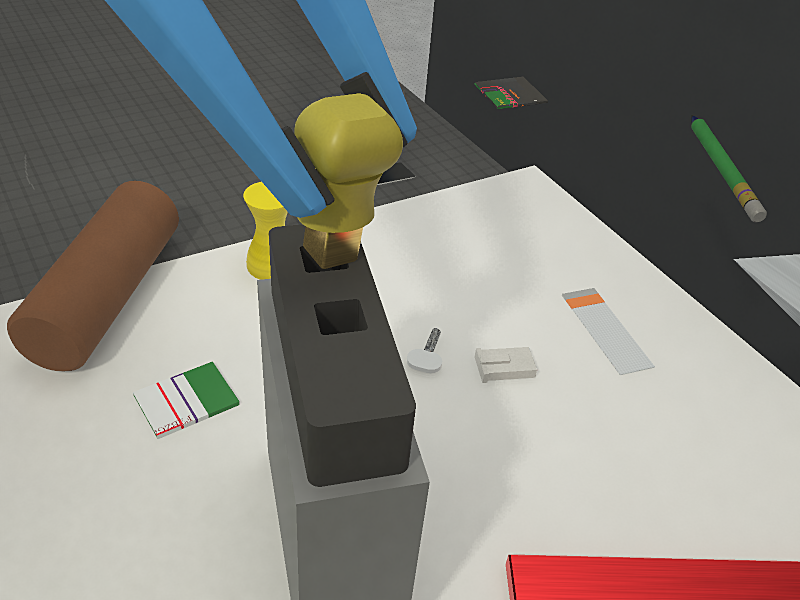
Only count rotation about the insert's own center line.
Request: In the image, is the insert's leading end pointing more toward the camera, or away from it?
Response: away

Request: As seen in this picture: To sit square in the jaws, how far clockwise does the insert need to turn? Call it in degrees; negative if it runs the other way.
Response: -17

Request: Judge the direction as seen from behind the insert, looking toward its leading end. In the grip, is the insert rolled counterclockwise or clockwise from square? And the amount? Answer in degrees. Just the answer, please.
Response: 17° clockwise

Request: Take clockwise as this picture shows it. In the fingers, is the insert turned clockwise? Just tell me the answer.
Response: yes
